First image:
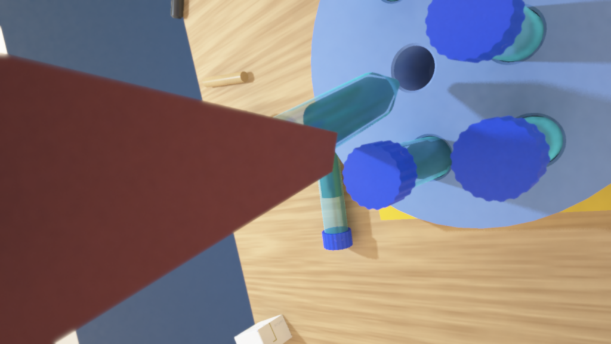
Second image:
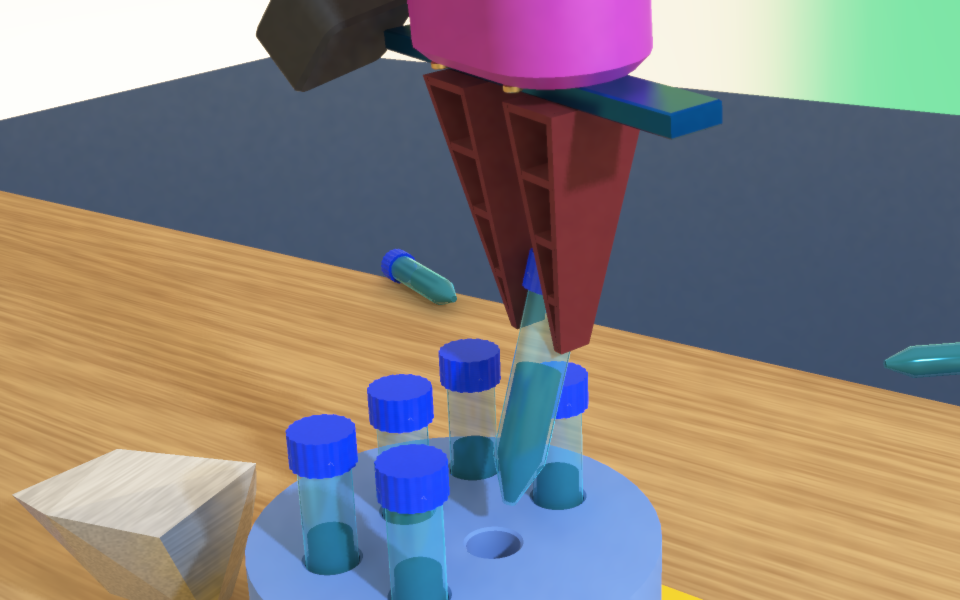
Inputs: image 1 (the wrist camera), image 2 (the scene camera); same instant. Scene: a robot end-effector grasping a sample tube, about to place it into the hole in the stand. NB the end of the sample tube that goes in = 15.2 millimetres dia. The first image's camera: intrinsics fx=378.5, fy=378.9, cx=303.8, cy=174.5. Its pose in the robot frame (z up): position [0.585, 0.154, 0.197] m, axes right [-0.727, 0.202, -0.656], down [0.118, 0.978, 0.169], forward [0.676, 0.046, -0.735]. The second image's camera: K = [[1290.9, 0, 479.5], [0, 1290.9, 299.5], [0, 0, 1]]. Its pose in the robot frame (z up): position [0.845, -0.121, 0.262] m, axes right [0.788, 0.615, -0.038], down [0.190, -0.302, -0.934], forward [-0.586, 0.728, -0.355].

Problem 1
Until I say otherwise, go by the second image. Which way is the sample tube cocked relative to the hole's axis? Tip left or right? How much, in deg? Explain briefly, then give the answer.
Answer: Tip at [509, 503]
50 mm back along its center line: [546, 336]
If it were straight, that would be at [503, 341]
The difference has a component of 43.2 px right
At about 3.64 px/mm, that's 43.2 / 3.64 = 11.9 mm
Its tail end leans asin(11.9 / 50) = 14° that way, so its tip points left
So: Left, 14°
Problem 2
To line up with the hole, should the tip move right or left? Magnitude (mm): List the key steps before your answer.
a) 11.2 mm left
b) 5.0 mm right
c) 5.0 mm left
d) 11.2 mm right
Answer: Tip at [509, 503], hole at [493, 542]
Gap along the axis ≈ 11.2 mm
Pushed straight in, it lands at [510, 536]
Its miss has a component of 17.3 px right
Scale that way ≈ 3.47 px/mm
Offset = 17.3 / 3.47 = 5.0 mm
So: c
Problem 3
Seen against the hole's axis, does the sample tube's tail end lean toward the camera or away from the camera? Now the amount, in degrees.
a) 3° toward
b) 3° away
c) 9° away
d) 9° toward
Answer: c
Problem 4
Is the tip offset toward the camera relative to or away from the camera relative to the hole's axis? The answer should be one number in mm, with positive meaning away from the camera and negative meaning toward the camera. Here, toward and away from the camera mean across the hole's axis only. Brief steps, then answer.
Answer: The second image: tip at [509, 503], hole at [493, 542]
The first image: tip at [394, 84], hole at [412, 68]
Let g be the gap along the axis, d the offset away from the second image's camera, and s the offset to the right in the second image
s ≈ 5.0 mm
In the second image it looks 10.9 mm out along the axis: 0.85 g + 0.52 d = 10.9
In the first image it looks 5.0 mm out along the axis: 0.43 g - 0.78 d + 0.45 s = 5.0
Solving: g = 11.2 mm, d = 2.7 mm
So: +2.7
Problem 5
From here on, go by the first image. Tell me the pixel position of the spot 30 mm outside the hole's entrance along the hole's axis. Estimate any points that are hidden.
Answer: [367, 64]
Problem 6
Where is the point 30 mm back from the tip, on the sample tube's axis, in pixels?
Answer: [343, 112]
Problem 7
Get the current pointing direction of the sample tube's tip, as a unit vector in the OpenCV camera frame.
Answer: [0.65, -0.43, 0.63]
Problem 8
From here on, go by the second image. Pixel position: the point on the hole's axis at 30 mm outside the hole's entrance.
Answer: [489, 449]
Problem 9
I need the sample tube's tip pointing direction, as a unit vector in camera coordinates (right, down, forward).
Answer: [-0.20, 0.96, 0.21]
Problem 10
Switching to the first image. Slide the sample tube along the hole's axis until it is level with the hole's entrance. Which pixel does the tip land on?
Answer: [409, 84]
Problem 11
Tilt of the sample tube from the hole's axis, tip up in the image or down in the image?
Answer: Up
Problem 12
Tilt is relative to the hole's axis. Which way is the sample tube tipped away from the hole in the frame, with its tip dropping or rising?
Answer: rising
